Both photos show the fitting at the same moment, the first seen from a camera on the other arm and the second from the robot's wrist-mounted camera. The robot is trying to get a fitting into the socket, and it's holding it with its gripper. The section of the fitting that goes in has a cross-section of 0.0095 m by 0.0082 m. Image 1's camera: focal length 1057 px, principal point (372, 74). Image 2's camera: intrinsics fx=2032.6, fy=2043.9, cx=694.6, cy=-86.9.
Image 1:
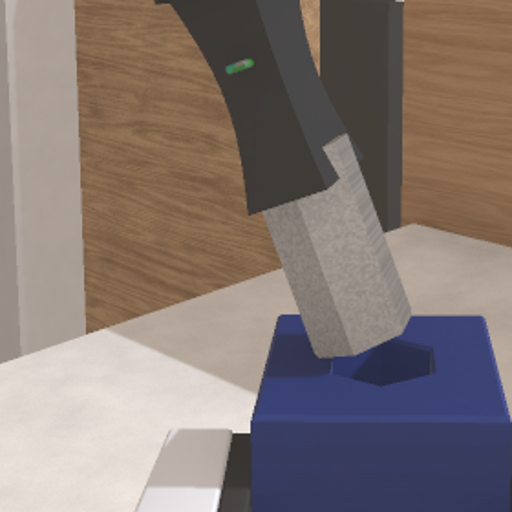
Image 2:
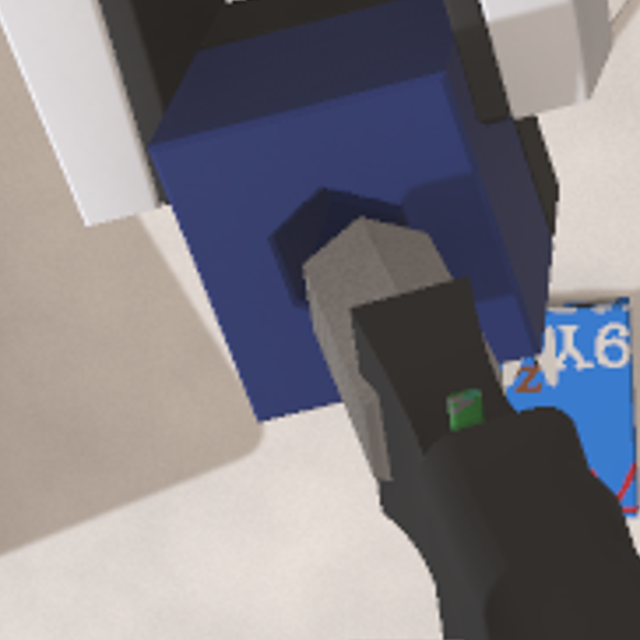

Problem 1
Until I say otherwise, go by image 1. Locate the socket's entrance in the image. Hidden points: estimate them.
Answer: (381, 359)
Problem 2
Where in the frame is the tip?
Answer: (365, 336)
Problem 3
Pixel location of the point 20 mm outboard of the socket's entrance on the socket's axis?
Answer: (381, 133)
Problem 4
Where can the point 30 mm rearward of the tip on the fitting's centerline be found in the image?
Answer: (247, 14)
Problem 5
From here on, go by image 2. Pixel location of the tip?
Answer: (368, 277)
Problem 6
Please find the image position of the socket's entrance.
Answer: (347, 255)
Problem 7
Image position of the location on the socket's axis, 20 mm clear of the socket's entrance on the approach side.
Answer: (294, 435)
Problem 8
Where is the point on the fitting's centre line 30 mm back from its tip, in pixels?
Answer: (501, 558)
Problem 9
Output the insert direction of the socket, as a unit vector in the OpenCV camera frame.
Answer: [-0.01, -0.35, 0.94]
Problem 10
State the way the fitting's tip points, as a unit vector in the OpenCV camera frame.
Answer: [-0.37, -0.33, 0.87]
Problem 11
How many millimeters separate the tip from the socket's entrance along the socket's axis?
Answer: 1.6 mm
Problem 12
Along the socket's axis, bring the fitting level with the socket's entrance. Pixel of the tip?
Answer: (372, 264)
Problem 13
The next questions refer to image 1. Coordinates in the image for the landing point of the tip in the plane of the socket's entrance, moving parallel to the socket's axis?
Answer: (365, 354)
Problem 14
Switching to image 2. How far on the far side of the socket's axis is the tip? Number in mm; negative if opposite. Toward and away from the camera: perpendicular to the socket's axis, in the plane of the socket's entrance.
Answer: 0.2
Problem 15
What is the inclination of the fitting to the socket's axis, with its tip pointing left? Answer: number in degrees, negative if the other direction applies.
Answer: 20
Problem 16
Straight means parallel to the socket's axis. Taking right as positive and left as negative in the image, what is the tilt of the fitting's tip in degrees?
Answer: -20°
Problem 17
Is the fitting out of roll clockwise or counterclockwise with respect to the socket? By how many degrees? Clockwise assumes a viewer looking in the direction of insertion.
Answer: clockwise, 11 degrees
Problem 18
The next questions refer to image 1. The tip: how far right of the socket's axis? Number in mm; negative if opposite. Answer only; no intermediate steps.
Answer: -1.3
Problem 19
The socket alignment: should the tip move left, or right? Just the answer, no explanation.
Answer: right
